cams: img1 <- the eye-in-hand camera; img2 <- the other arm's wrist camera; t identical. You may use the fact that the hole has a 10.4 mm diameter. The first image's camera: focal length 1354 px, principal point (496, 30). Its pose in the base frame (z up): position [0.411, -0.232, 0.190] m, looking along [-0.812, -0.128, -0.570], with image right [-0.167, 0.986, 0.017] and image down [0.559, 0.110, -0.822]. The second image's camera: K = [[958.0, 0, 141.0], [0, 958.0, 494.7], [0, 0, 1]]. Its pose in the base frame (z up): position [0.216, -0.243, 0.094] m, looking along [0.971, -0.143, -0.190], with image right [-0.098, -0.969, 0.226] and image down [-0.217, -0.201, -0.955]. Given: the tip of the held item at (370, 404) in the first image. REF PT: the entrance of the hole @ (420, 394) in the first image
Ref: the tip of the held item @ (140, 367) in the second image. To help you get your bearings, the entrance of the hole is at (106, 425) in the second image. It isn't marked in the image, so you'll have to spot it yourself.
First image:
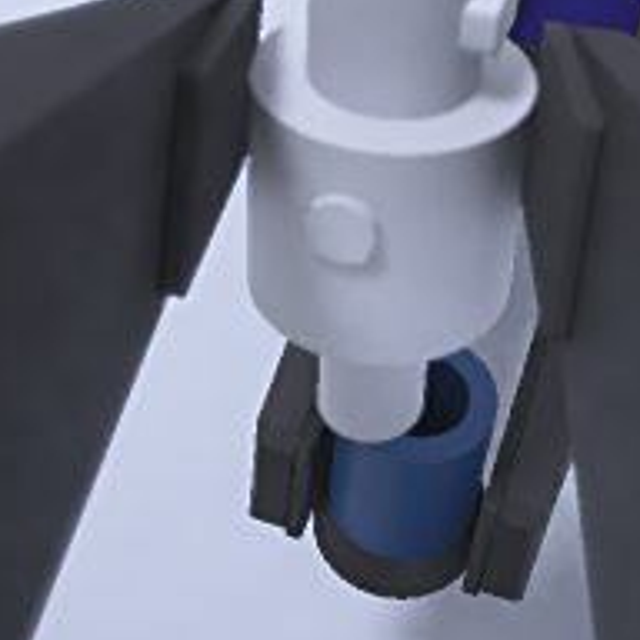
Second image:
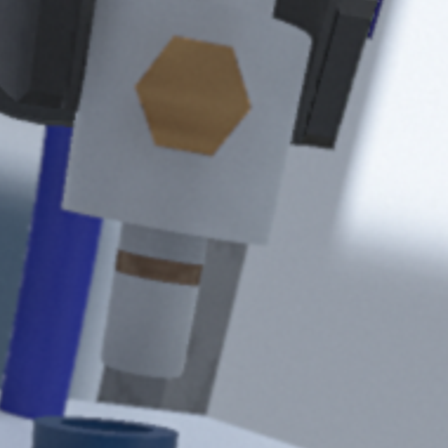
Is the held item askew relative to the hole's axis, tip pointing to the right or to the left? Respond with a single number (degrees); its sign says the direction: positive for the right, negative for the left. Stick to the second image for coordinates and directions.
-4.6
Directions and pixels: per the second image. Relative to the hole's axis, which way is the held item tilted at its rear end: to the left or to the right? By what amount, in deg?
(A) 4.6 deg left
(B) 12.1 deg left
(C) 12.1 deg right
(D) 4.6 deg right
D
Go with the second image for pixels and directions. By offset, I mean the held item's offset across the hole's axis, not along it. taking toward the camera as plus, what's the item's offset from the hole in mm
-7.6 mm
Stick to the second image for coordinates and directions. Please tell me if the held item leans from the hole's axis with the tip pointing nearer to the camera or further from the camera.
Further
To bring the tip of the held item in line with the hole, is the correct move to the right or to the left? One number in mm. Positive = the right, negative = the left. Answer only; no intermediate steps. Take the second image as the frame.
-3.3
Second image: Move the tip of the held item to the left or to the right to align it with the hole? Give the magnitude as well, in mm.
Left, 3.3 mm
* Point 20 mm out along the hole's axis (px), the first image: (443, 261)
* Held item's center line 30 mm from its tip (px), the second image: (188, 95)
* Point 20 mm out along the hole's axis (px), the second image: (122, 239)
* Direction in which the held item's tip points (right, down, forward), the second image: [-0.17, 0.94, 0.30]
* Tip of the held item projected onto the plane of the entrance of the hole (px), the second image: (135, 421)
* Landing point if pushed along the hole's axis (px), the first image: (364, 444)
